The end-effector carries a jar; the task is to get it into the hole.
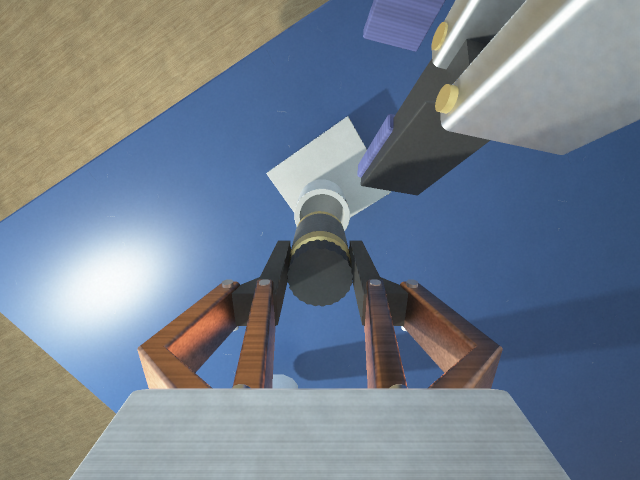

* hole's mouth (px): (322, 216)
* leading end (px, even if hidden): (319, 233)
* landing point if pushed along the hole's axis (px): (319, 216)
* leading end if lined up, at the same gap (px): (322, 233)
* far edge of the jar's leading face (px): (320, 253)
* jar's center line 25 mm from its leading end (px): (320, 247)
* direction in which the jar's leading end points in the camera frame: [0.00, -0.36, 0.93]

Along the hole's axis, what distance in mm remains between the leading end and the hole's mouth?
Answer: Can't tell exactly at this size: roughly 33 to 59 mm. A closer look would settle it.

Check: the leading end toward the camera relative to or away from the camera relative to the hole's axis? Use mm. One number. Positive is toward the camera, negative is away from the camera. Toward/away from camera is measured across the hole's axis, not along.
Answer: 0
